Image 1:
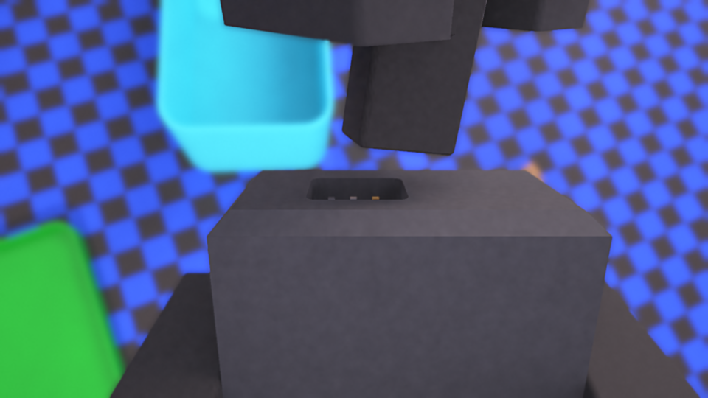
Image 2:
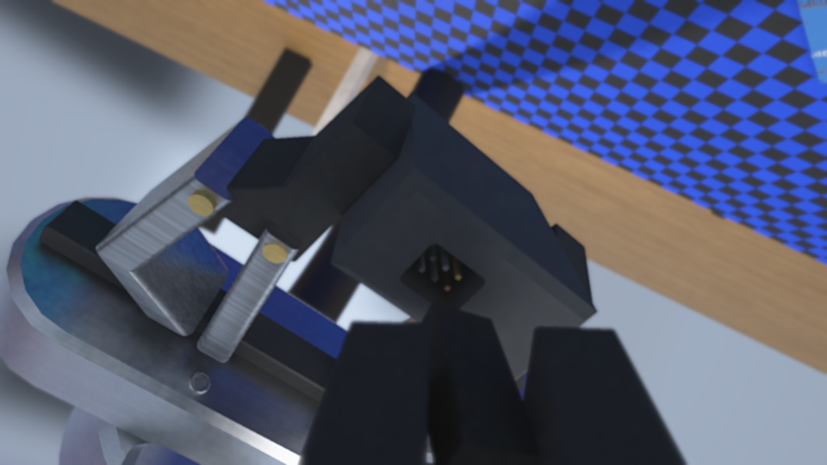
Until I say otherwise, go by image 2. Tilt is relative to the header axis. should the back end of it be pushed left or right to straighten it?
left
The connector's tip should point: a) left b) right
b
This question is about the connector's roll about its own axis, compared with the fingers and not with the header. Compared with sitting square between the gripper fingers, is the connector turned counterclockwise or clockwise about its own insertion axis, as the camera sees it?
Clockwise
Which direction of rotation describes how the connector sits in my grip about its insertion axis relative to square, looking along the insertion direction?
Clockwise
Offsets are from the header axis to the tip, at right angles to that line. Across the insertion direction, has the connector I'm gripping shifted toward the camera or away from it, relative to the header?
It has shifted away from the camera.
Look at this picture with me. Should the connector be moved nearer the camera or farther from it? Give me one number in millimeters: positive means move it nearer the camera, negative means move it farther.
+4.7 mm
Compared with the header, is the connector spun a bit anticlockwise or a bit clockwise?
anticlockwise
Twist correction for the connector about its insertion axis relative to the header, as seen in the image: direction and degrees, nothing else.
clockwise 15°
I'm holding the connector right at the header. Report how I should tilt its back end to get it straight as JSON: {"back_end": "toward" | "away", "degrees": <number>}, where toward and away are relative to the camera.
{"back_end": "toward", "degrees": 6}
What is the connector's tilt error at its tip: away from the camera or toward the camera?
The tip is off by 6° toward the camera.
